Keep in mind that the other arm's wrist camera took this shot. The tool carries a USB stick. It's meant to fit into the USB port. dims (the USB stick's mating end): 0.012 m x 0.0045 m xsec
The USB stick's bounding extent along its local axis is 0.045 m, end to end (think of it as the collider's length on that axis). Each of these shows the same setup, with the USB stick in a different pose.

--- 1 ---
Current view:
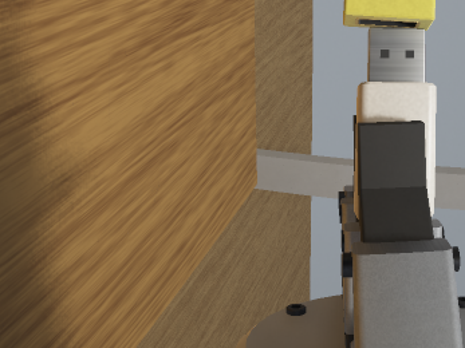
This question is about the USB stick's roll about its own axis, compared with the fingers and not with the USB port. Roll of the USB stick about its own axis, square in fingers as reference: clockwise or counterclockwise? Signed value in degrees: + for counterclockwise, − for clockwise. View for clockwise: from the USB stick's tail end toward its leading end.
0
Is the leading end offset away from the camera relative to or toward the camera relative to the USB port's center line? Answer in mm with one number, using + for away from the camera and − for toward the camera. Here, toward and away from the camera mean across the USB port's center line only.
2
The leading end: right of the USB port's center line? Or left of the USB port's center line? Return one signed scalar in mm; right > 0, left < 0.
2

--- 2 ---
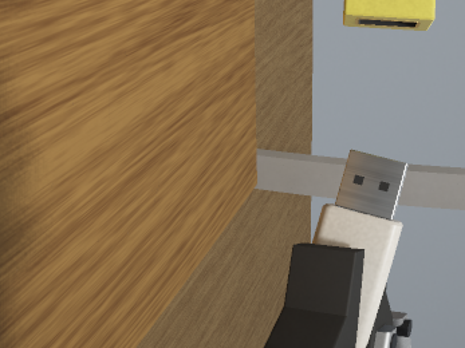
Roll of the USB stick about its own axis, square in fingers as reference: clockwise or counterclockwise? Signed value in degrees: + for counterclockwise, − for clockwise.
-9
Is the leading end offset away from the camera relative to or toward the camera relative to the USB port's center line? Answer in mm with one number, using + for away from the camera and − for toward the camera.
0
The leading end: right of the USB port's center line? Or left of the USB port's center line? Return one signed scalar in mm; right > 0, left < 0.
0

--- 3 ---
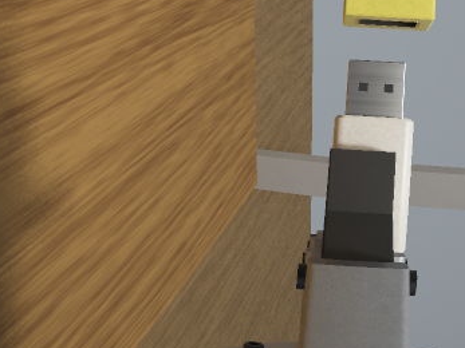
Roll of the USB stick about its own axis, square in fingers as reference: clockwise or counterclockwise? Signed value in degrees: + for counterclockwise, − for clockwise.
0
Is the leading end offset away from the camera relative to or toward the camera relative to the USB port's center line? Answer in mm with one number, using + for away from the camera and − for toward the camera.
2
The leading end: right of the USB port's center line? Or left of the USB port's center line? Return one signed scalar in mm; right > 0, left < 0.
-2

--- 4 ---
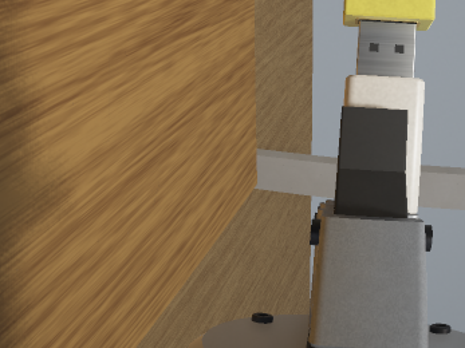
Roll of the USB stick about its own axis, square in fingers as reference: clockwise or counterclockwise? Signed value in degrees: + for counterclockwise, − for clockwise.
0
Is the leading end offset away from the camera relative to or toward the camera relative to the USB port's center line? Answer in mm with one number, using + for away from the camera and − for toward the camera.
0
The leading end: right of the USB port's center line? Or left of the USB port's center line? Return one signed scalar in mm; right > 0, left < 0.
0

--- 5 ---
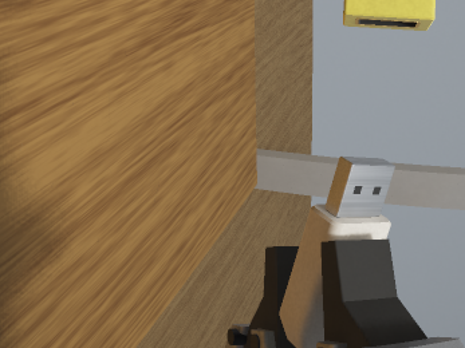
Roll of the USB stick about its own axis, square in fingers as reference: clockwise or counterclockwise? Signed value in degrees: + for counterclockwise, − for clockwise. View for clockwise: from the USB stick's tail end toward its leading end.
-11
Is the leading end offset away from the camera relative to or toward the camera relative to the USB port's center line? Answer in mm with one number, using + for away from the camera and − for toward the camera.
0
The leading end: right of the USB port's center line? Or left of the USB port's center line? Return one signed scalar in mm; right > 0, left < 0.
-2
